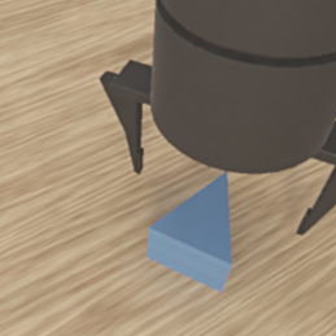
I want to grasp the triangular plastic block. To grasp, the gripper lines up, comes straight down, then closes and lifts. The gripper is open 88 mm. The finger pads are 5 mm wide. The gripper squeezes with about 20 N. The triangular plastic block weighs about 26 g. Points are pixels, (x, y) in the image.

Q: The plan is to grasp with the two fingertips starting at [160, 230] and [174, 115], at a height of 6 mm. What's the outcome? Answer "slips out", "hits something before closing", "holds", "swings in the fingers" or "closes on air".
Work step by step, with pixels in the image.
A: Way in: a finger hits the triangular plastic block at [167, 213].
Answer: hits something before closing
